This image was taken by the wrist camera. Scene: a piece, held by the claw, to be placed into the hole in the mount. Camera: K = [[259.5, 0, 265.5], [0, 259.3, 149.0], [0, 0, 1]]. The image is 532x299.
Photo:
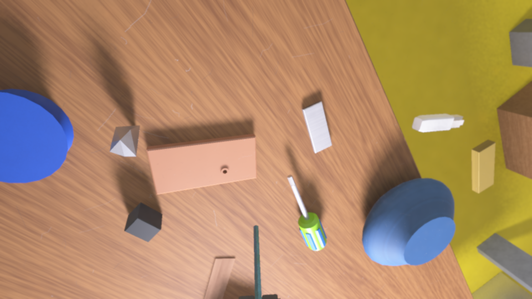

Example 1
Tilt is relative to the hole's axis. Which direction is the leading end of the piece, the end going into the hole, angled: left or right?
right

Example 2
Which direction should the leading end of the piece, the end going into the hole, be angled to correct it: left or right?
left

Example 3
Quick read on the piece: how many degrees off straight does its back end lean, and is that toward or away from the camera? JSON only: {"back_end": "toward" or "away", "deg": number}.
{"back_end": "toward", "deg": 3}

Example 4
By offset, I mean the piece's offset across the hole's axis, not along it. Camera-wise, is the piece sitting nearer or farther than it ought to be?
nearer

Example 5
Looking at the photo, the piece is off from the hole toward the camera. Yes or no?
Yes

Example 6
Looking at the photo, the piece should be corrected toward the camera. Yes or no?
No

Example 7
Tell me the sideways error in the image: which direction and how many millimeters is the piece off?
Right, 7.0 mm
